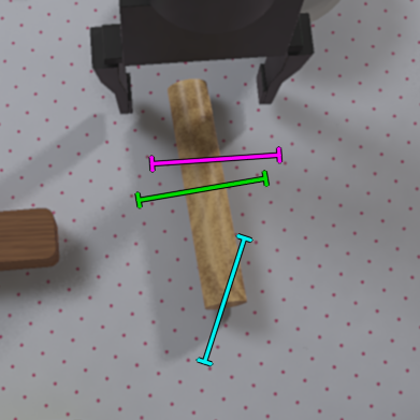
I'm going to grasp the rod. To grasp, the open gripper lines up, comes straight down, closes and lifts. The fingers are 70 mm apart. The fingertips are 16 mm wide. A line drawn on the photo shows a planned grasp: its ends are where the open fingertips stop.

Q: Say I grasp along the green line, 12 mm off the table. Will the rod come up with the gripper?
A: Yes.
